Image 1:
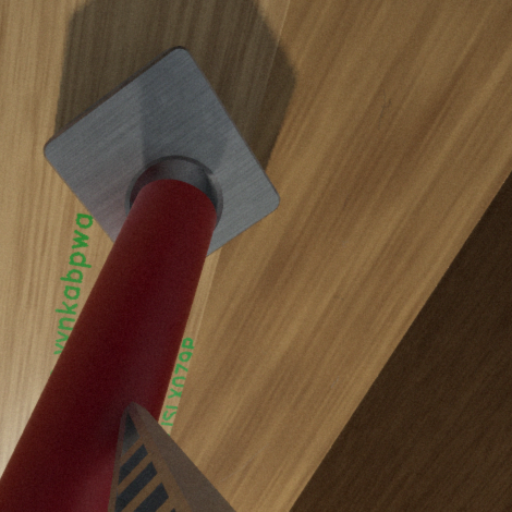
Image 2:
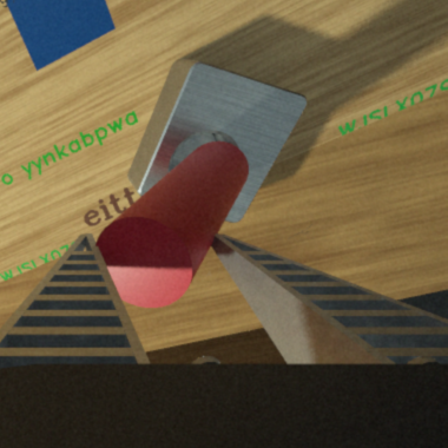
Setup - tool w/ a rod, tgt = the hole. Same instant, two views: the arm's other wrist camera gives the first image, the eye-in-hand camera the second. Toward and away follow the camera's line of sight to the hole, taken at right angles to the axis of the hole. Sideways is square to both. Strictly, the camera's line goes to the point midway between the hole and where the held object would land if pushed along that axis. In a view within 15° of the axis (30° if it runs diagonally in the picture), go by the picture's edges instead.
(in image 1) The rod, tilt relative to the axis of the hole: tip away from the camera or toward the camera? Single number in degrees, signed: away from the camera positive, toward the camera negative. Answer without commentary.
-17.3

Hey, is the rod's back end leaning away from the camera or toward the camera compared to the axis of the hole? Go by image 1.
Away

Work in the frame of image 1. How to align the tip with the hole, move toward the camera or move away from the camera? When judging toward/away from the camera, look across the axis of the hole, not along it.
Away

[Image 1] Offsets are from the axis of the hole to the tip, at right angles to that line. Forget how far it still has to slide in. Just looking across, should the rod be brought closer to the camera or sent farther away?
farther away

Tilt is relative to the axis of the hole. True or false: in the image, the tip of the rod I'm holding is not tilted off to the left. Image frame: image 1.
True

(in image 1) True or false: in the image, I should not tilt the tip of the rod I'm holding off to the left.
False

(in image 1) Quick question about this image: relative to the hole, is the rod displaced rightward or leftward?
It's displaced leftward.
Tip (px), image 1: x=175, y=212
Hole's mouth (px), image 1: x=174, y=205
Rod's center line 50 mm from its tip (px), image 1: x=135, y=316
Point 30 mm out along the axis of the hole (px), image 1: x=184, y=227
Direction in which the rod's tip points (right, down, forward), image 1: [0.25, -0.70, 0.67]
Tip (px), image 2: x=215, y=171
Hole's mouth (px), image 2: x=204, y=166
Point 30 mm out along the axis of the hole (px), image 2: x=226, y=182
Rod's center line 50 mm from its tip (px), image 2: x=193, y=198
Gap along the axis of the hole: 15 mm
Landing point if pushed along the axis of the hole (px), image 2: x=204, y=163
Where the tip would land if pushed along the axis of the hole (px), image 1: x=171, y=202

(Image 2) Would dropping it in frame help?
Yes

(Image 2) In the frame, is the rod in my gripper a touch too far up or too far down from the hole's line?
up
